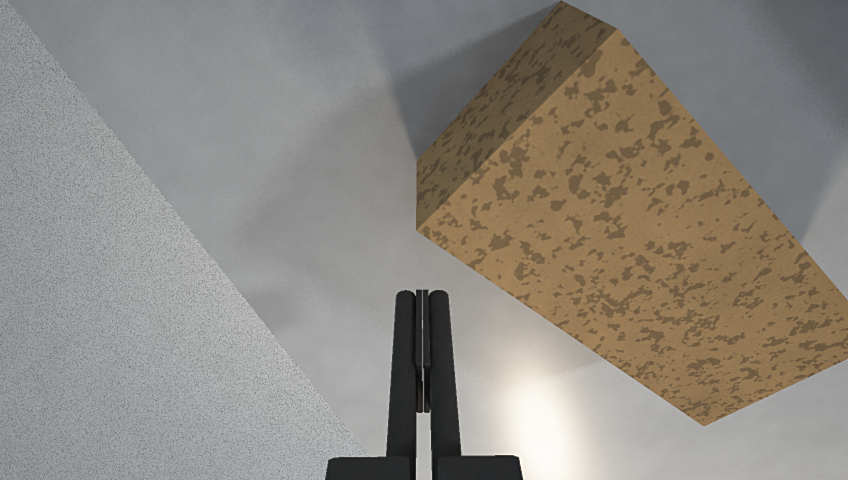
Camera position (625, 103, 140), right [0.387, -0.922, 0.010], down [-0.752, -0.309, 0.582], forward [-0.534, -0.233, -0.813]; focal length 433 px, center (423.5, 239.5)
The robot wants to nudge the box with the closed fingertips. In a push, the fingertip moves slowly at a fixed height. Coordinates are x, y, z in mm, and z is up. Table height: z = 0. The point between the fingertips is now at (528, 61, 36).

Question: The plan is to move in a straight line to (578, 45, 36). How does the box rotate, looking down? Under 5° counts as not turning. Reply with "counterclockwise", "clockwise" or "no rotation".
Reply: clockwise
